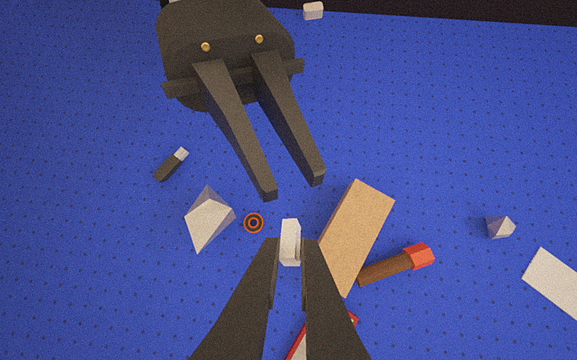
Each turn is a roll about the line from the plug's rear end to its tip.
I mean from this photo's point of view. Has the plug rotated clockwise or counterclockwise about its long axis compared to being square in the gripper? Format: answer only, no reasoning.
Counterclockwise
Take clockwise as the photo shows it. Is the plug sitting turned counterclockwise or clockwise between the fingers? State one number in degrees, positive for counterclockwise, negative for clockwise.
+14
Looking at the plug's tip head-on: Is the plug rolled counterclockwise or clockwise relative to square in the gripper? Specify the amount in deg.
14° clockwise
